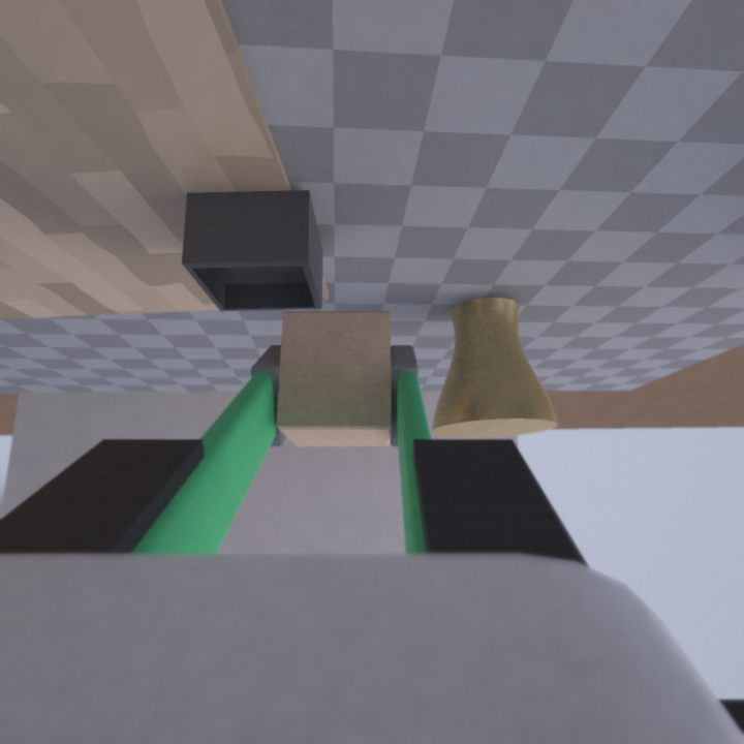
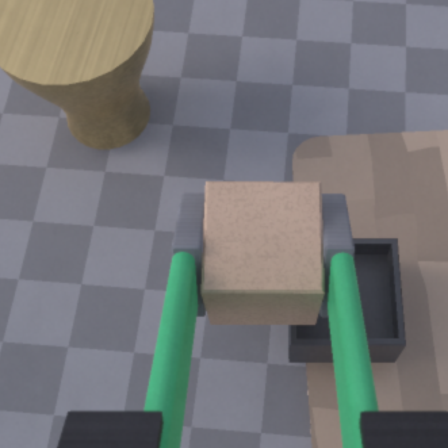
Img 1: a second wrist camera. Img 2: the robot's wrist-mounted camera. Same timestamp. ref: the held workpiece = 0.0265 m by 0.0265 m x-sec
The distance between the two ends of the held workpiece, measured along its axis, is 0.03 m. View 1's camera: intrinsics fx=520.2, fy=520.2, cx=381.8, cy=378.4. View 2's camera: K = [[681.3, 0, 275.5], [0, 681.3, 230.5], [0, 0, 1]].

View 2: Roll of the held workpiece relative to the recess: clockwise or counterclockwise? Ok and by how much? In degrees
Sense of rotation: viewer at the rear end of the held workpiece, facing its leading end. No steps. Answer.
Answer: 0 deg
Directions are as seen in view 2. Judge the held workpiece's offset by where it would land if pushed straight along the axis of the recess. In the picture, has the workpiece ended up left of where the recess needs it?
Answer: Yes
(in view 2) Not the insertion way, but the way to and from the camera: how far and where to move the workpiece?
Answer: 2.8 mm farther from the camera
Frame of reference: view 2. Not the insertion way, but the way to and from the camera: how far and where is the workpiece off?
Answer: 2.8 mm too close to the camera
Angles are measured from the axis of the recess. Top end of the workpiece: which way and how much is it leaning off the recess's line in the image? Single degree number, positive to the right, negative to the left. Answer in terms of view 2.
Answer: 2°
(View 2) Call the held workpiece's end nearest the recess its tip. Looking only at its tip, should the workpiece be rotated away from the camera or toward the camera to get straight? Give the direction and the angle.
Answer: Toward the camera, 2°
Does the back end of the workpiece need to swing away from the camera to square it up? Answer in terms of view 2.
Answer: Yes
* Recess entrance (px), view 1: (259, 289)
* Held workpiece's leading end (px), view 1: (340, 330)
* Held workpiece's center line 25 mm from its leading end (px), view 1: (338, 420)
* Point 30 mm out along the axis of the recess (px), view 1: (255, 395)
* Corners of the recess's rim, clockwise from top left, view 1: (191, 268), (302, 265), (315, 307), (224, 309)
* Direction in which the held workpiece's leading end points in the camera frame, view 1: [0.00, -0.96, 0.28]
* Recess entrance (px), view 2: (345, 289)
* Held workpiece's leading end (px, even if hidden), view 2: (263, 275)
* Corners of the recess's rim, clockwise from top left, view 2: (294, 244), (391, 243), (398, 338), (296, 338)
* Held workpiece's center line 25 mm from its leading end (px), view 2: (263, 242)
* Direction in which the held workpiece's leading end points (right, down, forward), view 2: [-0.02, 0.37, 0.93]
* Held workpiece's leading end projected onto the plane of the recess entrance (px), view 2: (264, 291)
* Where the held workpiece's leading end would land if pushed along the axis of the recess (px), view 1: (340, 287)
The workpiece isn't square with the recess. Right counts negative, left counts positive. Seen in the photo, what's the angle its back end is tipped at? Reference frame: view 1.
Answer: 2°
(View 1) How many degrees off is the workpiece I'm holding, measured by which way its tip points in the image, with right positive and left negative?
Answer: 2°
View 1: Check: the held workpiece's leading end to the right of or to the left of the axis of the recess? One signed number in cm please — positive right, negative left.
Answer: 2.22
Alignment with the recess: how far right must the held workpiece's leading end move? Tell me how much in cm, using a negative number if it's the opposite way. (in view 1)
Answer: -2.22
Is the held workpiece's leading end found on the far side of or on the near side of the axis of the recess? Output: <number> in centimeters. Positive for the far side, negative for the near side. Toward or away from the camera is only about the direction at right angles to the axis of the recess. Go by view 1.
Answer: -0.38
